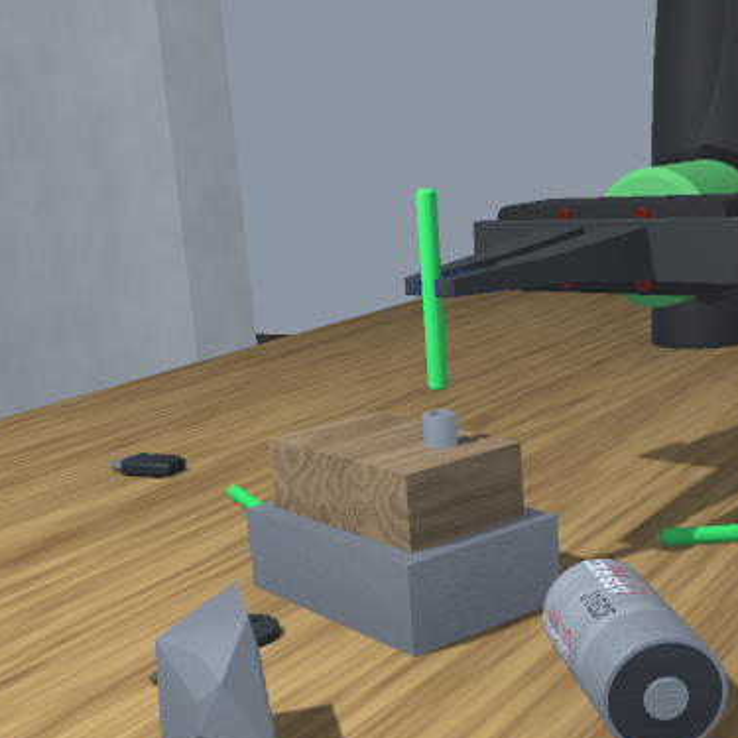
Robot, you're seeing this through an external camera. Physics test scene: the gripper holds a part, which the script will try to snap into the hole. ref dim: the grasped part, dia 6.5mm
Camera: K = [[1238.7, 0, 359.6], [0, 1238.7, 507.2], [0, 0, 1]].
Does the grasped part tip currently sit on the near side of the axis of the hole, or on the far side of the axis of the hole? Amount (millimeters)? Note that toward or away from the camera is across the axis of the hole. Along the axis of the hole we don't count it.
Unclear from this view: somewhere between 6 mm to the near side and 7 mm to the far side. A closer look or another angle would help.
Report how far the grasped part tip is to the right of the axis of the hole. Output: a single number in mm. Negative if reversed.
0
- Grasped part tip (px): x=438, y=389
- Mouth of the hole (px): x=438, y=413
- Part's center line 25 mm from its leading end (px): x=433, y=313
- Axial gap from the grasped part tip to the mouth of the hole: 8 mm
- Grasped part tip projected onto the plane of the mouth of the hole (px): x=440, y=413
